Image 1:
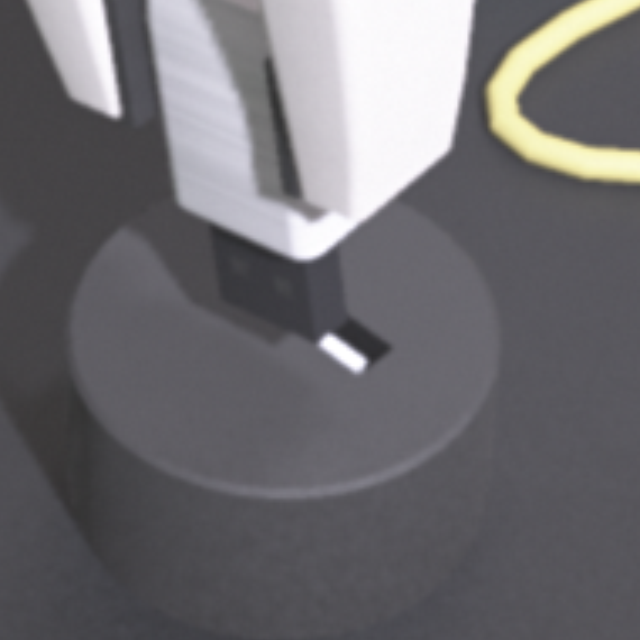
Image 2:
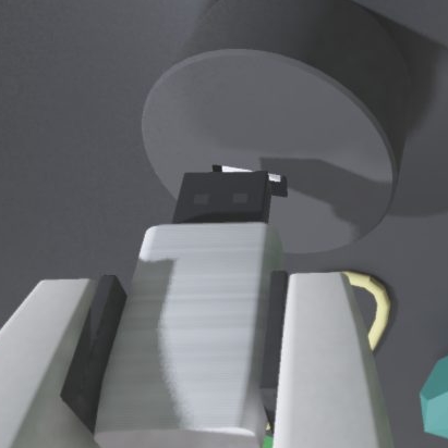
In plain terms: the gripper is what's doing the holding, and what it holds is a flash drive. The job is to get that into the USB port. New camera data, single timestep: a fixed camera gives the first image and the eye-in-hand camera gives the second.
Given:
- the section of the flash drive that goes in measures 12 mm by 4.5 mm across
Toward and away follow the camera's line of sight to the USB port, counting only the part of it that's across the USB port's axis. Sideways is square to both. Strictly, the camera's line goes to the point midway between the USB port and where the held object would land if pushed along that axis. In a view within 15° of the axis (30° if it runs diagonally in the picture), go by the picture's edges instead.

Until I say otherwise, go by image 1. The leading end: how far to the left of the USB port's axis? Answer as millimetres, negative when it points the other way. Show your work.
Leading end at (284,310), USB port at (329,326)
Gap along the axis ≈ 7.6 mm
Pushed straight in, it lands at (282,365)
Its miss has a component of 45.5 px left
Scale that way ≈ 10.69 px/mm
Offset = 45.5 / 10.69 = 4.3 mm
Answer: 4.3
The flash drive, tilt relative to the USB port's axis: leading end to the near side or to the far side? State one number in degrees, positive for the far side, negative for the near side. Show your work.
Leading end at (284,310)
30 mm back along its center line: (246,50)
If it were straight, that would be at (291,79)
The difference has a component of 32.6 px to the far side
At about 8.05 px/mm, that's 32.6 / 8.05 = 4.0 mm
Its rear end leans asin(4.0 / 30) = 8° that way, so its leading end points to the near side
Answer: -8
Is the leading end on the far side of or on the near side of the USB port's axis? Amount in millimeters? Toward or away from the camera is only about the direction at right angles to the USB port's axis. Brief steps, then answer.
Image 1: leading end at (284,310), USB port at (329,326)
Image 2: leading end at (228,182), USB port at (250,181)
Let g be the gap along the axis, d the offset away from image 1's camera, and s the offset to the right in image 1
s ≈ -4.3 mm
In image 1 it looks 1.3 mm out along the axis: 0.67 g + 0.74 d + 0.01 s = 1.3
In image 2 it looks -2.7 mm across the axis (right is positive): 0.9 d - 0.44 s = -2.7
Solving: g = 7.6 mm, d = -5.1 mm
Answer: 5.1 mm to the near side
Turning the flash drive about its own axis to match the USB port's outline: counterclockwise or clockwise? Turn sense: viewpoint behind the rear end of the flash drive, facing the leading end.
clockwise
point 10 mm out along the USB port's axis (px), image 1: (332,254)
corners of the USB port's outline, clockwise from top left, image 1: (264,305), (300,279), (395,348), (359,375)
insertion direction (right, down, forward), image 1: [0.03, 0.66, 0.75]
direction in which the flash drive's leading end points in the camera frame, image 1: [0.16, 0.76, 0.64]
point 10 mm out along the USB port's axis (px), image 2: (230,224)
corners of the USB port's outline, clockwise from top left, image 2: (211,164), (286,176), (287,197), (215,186)
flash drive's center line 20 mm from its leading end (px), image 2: (208,293)
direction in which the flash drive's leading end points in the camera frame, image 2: [-0.03, -0.75, 0.66]
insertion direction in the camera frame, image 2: [0.16, -0.73, 0.66]
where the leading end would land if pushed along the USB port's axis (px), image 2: (244,149)
